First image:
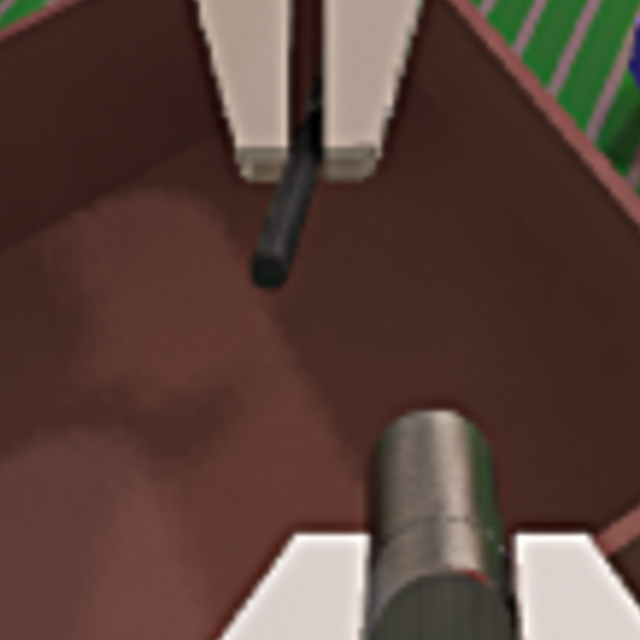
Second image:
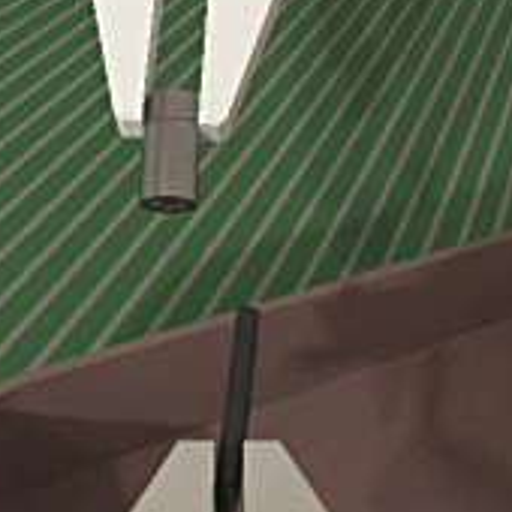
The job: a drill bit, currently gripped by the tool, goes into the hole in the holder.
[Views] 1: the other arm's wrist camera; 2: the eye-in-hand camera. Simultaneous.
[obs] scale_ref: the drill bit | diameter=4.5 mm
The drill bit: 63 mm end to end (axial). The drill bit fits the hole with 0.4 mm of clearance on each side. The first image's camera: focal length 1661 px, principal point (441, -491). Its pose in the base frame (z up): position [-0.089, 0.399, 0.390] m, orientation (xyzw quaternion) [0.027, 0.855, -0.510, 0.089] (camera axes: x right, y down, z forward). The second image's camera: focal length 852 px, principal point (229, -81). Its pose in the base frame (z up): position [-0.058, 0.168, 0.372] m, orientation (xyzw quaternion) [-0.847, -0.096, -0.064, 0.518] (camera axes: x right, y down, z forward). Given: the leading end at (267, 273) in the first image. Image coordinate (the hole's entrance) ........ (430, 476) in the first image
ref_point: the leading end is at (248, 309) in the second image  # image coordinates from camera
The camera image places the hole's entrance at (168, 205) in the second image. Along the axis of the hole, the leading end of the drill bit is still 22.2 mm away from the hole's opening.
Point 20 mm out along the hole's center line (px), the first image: (422, 370)
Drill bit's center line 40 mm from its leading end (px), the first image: (322, 104)
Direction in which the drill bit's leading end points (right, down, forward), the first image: [-0.08, 0.11, -0.99]
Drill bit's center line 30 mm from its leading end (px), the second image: (226, 498)
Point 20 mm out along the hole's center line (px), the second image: (163, 306)
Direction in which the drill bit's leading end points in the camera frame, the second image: [0.14, -0.74, 0.65]
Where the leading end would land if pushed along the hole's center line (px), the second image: (248, 191)
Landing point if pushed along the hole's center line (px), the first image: (256, 379)
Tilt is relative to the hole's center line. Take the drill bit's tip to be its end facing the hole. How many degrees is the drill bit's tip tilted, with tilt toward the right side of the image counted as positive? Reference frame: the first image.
-8°
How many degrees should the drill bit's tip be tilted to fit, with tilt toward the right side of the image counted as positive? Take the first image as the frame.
8°
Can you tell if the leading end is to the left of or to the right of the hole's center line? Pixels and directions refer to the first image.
Left
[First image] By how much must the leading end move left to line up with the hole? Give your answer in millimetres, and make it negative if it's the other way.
-17.0
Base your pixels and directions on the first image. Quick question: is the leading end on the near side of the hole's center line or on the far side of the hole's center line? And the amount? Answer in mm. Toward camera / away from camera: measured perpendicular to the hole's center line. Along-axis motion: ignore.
Near side, 9.7 mm
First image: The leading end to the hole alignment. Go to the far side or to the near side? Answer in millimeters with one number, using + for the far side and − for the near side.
9.7
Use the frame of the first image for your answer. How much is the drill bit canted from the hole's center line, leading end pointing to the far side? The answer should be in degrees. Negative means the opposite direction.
6
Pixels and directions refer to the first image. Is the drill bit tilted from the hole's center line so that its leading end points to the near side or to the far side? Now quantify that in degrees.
Far side, 6°
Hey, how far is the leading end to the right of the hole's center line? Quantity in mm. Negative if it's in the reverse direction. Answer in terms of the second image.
16.6
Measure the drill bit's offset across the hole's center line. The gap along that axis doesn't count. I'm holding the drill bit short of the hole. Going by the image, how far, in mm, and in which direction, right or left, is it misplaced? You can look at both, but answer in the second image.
16.6 mm, right
